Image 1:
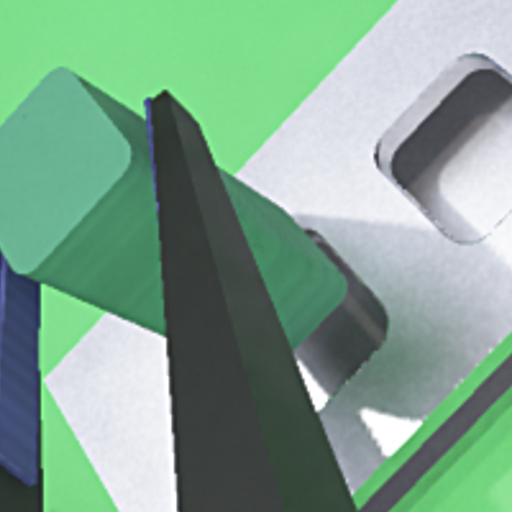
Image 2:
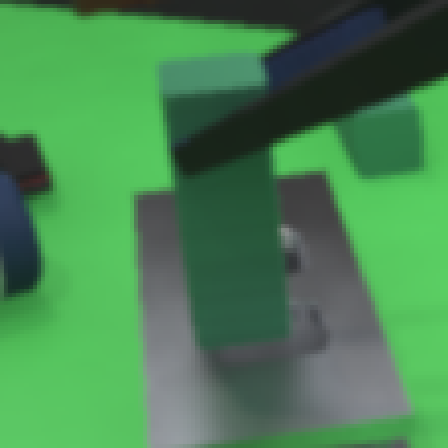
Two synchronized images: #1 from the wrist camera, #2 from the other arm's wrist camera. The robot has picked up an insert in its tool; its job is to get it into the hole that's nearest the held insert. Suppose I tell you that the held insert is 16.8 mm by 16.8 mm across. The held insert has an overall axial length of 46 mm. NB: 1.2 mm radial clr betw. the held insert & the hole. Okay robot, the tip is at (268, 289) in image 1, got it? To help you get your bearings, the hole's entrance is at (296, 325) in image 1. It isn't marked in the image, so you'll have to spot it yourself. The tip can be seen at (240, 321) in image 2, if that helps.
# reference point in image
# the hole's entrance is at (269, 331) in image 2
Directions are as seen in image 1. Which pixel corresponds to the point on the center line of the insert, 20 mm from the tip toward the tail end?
(183, 243)

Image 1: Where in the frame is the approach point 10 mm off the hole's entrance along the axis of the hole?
(256, 304)

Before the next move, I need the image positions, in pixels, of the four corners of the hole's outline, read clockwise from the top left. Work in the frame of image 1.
(304, 220), (397, 325), (287, 439), (204, 326)

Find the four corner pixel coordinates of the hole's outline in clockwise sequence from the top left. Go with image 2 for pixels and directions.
(212, 313), (315, 299), (330, 350), (220, 366)

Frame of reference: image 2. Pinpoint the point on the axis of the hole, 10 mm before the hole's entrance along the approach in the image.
(264, 282)

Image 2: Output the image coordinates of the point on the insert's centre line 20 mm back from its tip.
(228, 219)

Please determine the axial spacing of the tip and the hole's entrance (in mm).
3

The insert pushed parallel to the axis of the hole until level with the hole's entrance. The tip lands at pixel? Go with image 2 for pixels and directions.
(242, 333)

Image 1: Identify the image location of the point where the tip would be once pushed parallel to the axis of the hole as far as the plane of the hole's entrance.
(278, 295)

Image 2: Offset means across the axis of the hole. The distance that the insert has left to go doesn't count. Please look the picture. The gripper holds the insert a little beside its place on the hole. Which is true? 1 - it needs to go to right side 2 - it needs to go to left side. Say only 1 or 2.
1

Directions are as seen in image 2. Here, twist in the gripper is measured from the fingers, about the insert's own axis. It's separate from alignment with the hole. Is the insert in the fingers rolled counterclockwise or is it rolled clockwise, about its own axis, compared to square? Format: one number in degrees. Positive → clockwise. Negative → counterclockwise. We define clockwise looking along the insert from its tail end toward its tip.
-13

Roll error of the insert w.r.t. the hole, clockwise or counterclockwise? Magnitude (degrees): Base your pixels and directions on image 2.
0 deg
